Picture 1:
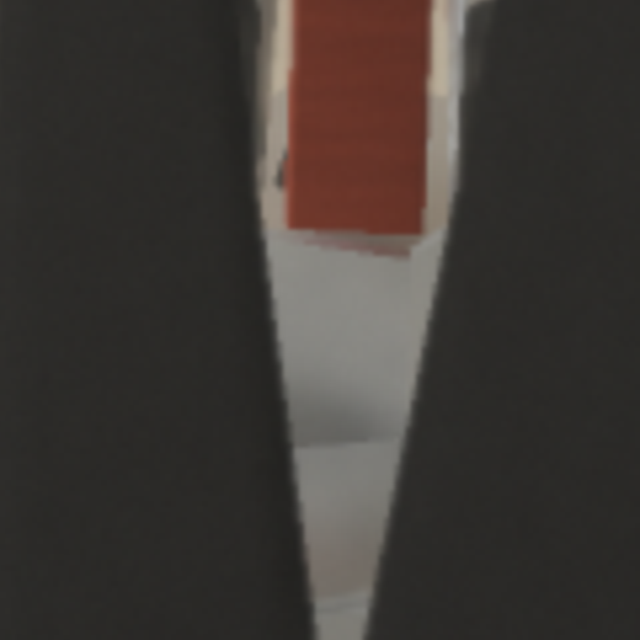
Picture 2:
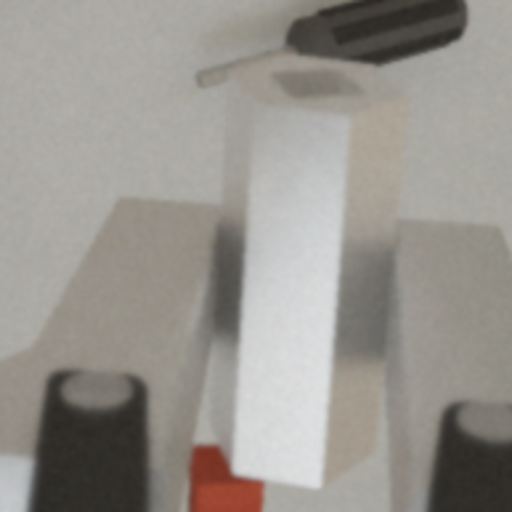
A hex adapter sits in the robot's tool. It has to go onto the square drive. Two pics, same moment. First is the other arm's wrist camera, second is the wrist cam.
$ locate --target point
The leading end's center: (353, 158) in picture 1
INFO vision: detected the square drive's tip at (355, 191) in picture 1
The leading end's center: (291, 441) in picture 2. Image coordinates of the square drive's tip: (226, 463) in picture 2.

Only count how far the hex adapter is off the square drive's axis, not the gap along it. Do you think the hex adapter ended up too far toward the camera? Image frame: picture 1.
No

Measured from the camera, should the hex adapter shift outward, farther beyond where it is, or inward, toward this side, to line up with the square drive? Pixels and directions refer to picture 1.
Inward

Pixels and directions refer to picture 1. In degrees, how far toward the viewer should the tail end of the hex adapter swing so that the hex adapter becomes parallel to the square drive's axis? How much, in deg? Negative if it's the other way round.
0

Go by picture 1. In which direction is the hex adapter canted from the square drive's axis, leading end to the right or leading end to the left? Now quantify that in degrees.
0°

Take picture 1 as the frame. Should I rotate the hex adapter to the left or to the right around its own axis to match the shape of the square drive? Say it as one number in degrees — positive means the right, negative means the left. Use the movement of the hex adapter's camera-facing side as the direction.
+9

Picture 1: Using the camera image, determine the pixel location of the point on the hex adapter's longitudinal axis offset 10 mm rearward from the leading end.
(347, 340)

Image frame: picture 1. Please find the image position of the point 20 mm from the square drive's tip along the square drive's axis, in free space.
(342, 564)

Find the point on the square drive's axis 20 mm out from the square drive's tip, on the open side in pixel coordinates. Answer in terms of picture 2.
(237, 268)

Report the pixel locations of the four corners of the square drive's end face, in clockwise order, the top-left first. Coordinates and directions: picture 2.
(189, 444), (255, 442), (265, 482), (196, 485)

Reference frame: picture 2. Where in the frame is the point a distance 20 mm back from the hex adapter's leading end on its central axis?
(305, 245)

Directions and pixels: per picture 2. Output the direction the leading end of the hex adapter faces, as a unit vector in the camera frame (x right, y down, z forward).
[-0.06, 0.95, 0.31]

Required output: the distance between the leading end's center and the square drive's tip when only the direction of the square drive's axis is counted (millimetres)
2

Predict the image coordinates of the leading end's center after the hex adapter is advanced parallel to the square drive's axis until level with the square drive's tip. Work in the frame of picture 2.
(289, 461)

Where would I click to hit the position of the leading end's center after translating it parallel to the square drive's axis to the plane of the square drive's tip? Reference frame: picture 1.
(354, 118)

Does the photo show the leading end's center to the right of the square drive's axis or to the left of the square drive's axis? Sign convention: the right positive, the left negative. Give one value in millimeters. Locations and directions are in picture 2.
+6

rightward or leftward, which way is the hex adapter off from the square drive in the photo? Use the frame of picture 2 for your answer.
rightward
